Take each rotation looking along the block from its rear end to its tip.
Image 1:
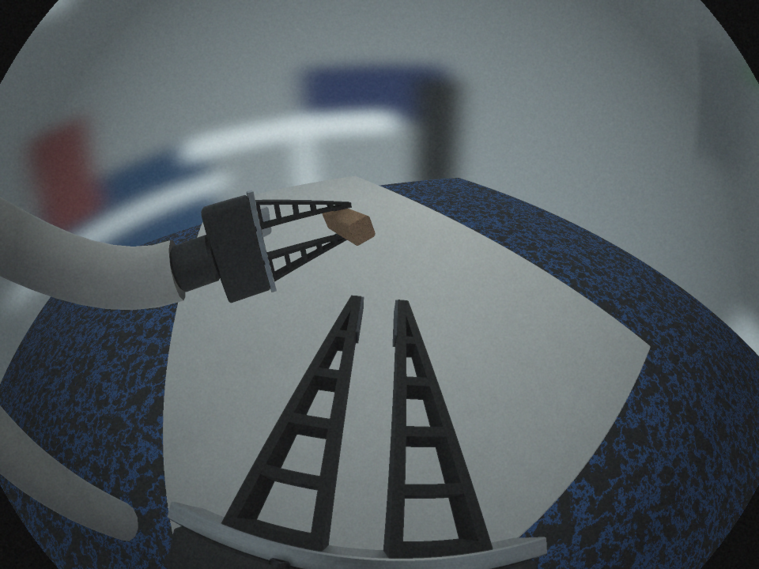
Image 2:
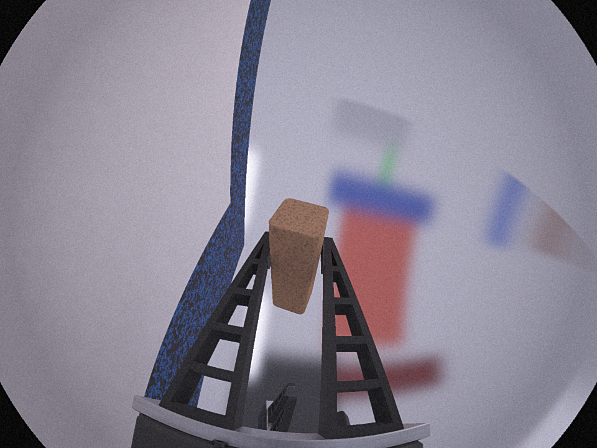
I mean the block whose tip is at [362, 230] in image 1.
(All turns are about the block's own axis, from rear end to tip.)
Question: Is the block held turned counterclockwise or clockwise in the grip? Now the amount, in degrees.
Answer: 15° clockwise

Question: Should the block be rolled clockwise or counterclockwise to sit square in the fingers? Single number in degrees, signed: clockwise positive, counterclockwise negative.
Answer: -15
